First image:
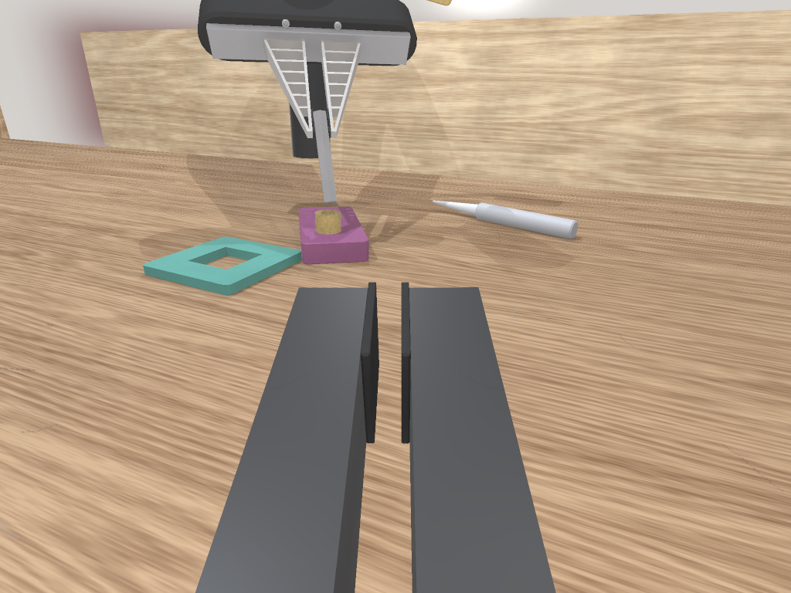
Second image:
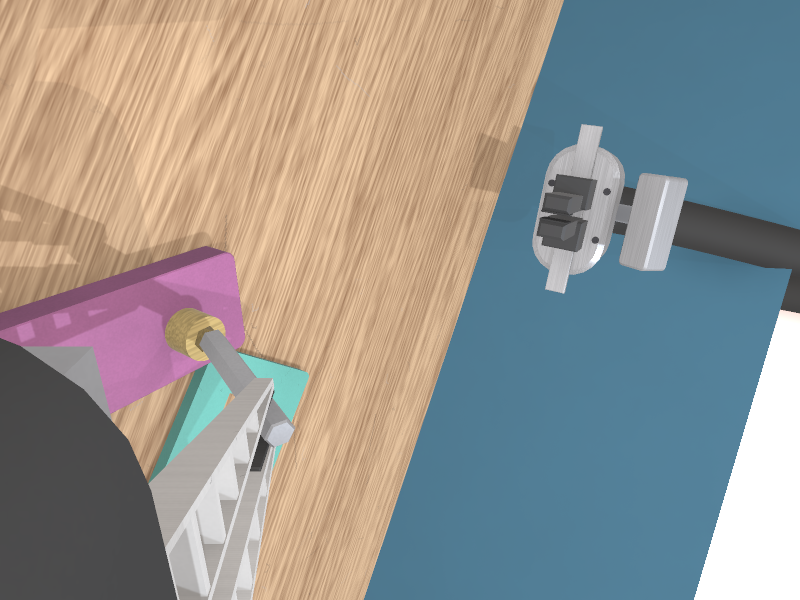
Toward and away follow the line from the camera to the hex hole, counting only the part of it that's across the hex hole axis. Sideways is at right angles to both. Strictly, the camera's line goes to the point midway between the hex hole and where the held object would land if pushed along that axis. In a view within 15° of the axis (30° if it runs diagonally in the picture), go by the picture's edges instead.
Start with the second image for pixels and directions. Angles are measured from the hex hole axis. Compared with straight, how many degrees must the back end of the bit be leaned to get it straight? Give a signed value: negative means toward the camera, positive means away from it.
+12°
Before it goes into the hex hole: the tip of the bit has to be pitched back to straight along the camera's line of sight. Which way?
Toward the lens
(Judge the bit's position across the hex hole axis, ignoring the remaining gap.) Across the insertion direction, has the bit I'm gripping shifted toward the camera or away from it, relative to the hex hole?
It has shifted toward the camera.
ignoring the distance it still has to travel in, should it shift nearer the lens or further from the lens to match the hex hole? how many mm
further from the lens, 2.4 mm
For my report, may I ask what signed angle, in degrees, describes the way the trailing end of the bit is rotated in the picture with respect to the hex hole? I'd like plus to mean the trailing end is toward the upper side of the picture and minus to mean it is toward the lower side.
-16°
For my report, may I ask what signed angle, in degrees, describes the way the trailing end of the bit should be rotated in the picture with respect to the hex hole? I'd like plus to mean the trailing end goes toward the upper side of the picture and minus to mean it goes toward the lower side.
+16°
